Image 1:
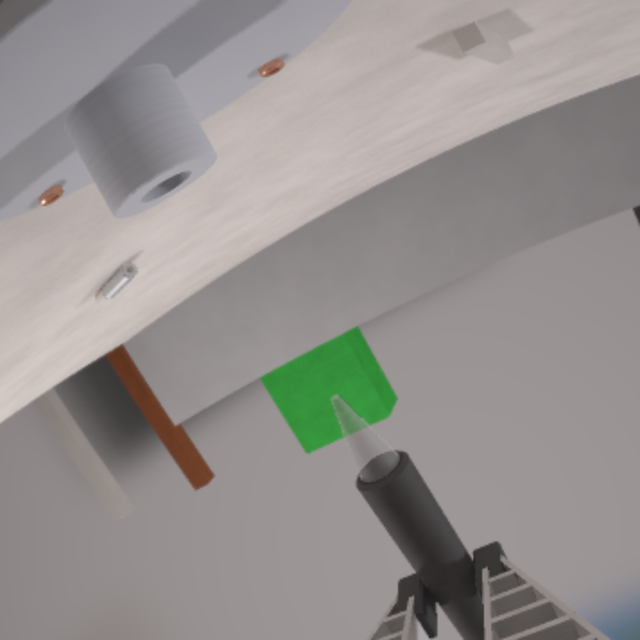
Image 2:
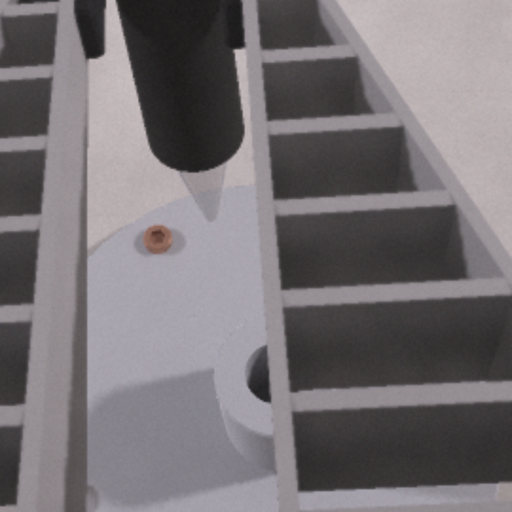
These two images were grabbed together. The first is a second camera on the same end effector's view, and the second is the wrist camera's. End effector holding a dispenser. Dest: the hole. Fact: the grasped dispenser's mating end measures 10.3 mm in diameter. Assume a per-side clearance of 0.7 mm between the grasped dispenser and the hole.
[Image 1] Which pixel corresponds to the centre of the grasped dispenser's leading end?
[334, 397]
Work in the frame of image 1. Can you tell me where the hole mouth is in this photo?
[166, 186]
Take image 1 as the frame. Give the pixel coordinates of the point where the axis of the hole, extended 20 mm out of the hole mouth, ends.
[212, 267]
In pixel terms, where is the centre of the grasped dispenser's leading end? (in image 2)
[211, 215]
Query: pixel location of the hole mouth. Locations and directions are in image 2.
[275, 373]
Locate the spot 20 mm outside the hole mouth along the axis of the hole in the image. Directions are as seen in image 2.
[269, 334]
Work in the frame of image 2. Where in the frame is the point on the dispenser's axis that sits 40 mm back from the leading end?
[180, 45]
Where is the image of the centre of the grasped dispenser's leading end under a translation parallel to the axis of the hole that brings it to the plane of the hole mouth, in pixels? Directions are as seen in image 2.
[238, 348]
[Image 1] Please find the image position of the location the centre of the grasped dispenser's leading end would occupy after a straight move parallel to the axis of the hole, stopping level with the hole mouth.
[202, 168]
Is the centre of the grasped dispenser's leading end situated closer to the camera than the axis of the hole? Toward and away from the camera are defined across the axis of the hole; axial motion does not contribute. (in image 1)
no
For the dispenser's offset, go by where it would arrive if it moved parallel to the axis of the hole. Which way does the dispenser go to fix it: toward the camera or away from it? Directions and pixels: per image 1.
Toward the camera, 3.1 mm.
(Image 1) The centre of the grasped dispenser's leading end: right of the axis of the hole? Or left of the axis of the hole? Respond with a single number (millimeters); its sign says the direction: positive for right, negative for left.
8.1
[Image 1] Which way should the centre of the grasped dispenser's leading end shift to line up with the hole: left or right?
left
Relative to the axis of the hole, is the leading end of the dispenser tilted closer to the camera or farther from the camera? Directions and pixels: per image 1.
closer
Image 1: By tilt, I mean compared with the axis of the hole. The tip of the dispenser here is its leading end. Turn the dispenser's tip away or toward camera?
away
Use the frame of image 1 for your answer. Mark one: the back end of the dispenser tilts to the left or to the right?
right
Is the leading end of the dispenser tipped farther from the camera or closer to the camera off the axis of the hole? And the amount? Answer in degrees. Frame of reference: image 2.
closer, 8°
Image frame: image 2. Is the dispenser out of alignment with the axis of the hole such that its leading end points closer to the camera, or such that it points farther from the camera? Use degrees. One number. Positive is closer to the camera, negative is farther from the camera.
8
